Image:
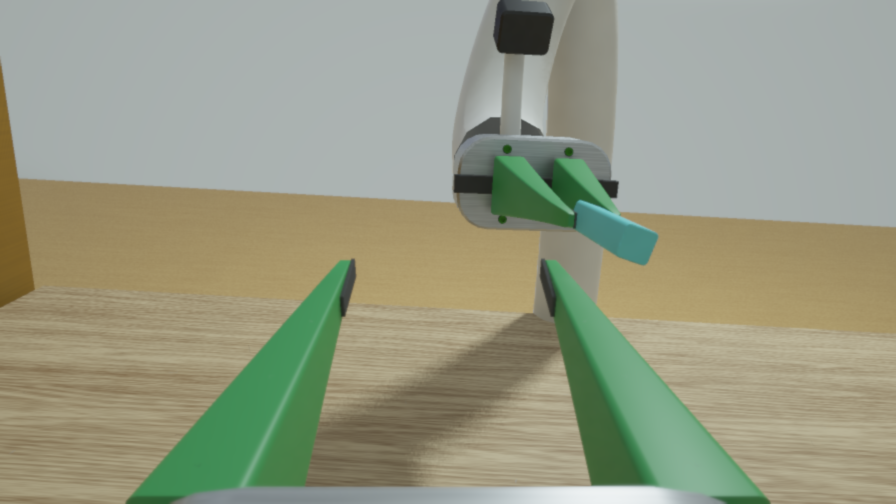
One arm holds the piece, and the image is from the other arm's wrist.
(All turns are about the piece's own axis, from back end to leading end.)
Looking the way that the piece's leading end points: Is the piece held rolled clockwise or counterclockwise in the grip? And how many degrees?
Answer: counterclockwise, 17°
